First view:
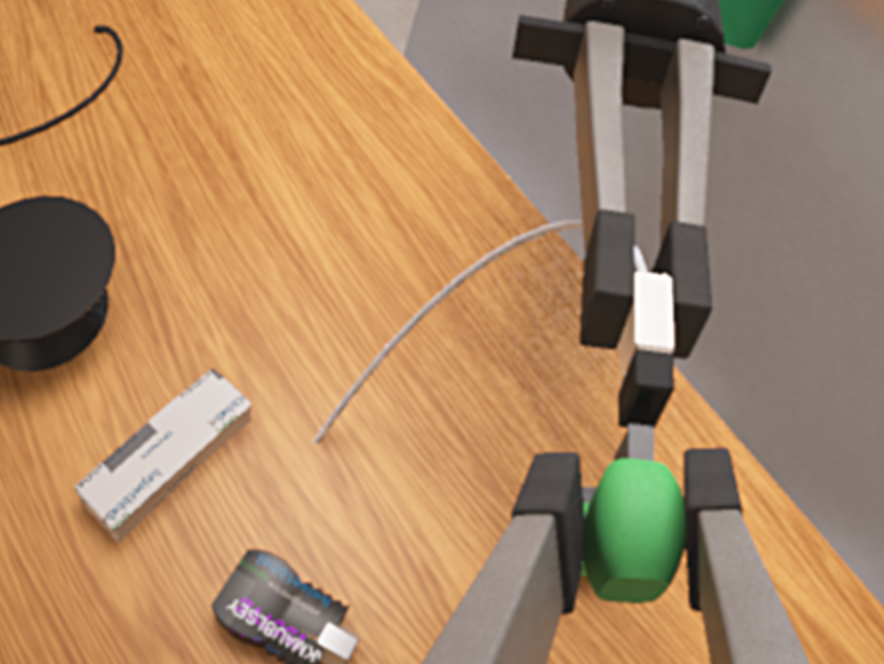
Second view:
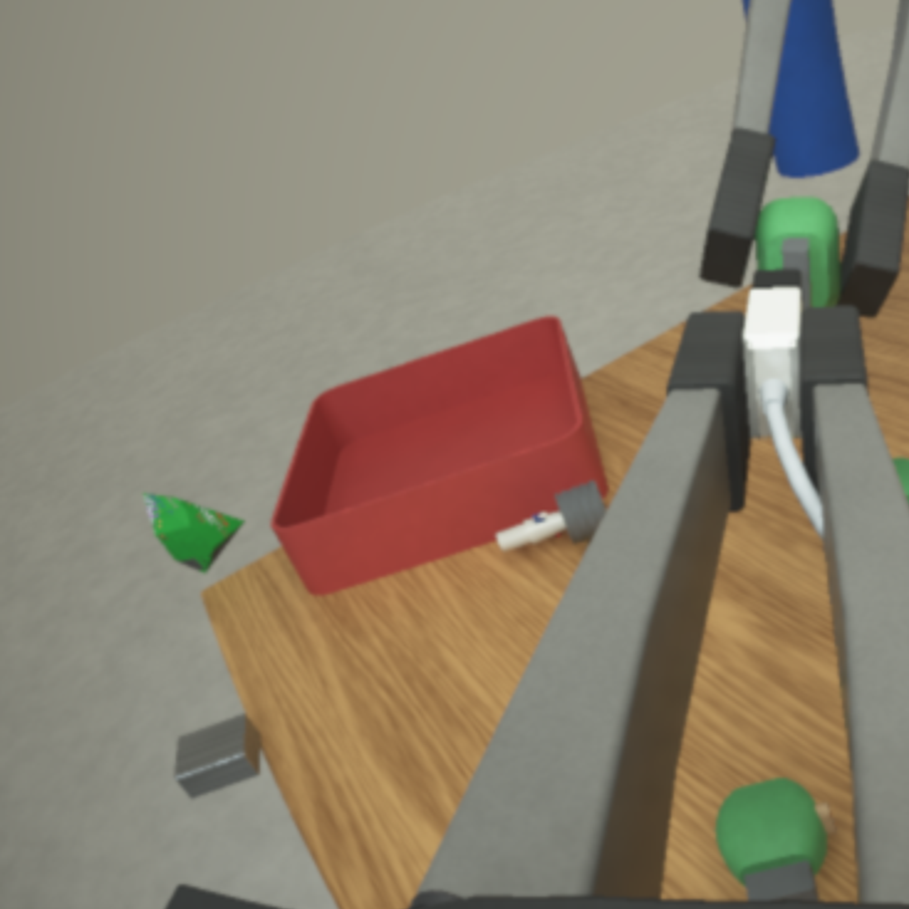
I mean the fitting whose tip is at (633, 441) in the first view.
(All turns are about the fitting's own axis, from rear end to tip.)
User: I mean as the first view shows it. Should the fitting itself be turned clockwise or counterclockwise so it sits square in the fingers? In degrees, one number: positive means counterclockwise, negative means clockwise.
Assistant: 16
